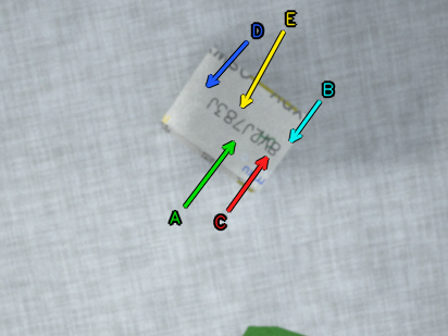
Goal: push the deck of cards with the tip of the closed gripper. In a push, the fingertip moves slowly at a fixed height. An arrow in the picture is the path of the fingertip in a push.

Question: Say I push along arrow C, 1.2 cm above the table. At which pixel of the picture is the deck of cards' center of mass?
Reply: [232, 123]

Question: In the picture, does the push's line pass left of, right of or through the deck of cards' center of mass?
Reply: Right of it

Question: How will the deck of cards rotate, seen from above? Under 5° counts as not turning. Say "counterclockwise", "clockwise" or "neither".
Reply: counterclockwise
